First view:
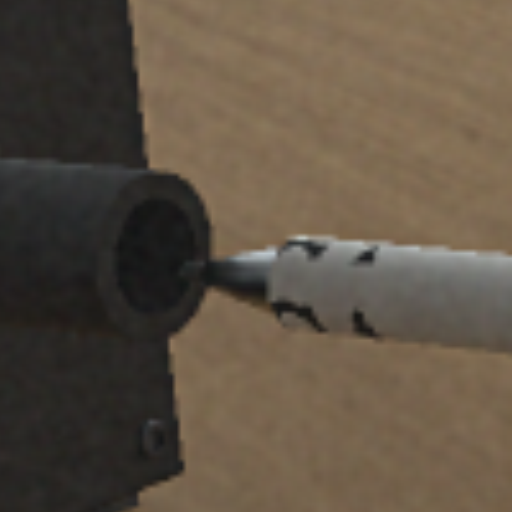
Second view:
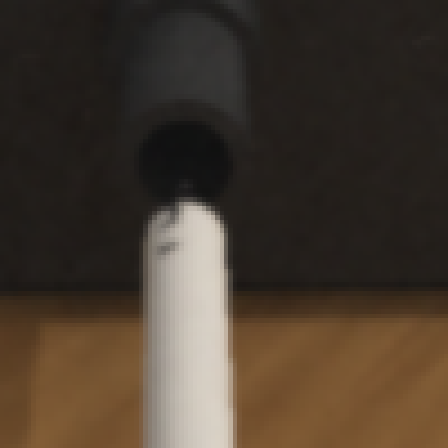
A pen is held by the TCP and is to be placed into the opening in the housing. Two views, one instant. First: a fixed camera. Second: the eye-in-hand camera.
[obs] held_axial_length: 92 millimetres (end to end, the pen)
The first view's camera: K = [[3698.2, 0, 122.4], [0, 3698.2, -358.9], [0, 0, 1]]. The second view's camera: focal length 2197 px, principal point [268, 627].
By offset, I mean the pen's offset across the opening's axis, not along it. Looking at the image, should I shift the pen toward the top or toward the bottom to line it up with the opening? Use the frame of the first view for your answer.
Shift it toward the top of the image.
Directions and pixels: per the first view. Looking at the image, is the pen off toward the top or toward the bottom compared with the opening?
It's off toward the bottom of the image.
